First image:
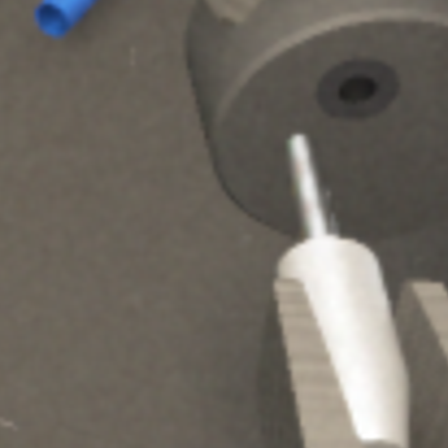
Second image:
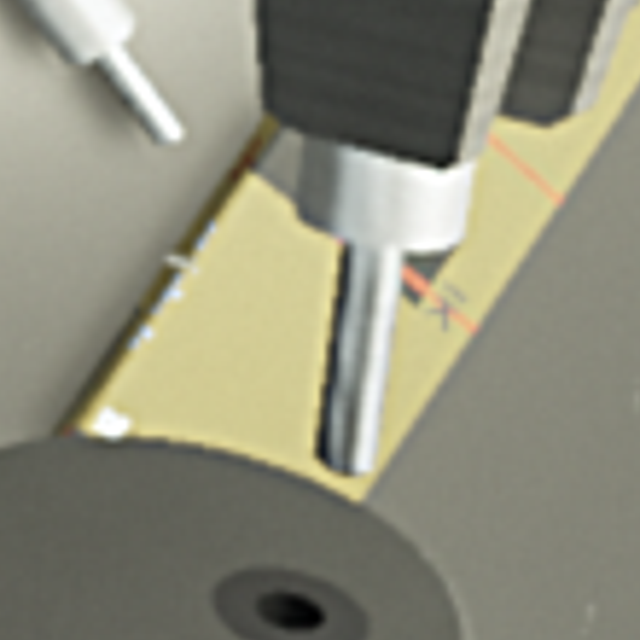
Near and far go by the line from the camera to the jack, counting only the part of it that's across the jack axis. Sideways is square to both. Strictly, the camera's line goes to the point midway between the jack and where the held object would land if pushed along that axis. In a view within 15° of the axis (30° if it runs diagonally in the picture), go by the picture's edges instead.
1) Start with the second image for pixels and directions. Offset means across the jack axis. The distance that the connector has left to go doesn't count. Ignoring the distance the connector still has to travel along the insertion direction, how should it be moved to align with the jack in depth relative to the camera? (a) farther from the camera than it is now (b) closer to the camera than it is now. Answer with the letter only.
b
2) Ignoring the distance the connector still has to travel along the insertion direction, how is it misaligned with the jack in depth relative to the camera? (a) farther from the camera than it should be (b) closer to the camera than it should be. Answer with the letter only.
a
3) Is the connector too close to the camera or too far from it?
Too far
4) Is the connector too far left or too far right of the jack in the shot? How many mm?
Right, 2.1 mm
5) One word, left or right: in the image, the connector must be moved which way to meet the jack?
left
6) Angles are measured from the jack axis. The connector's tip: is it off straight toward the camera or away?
Toward, by 5°.
